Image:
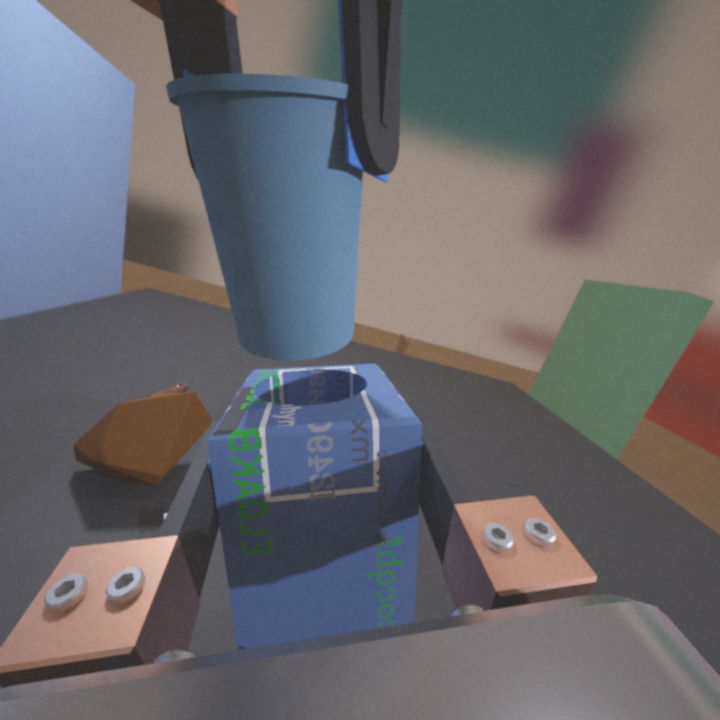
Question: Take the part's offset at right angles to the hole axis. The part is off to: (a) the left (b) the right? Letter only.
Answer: a
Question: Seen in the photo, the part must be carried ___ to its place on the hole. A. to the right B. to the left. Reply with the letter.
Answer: A
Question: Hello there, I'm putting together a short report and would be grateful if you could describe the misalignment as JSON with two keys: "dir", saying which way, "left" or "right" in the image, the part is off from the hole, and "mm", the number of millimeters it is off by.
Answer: {"dir": "left", "mm": 3}
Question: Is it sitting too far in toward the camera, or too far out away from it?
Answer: Too far in toward the camera
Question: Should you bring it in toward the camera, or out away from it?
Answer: Out away from it
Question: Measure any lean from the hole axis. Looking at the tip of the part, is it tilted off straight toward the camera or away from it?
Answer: Away
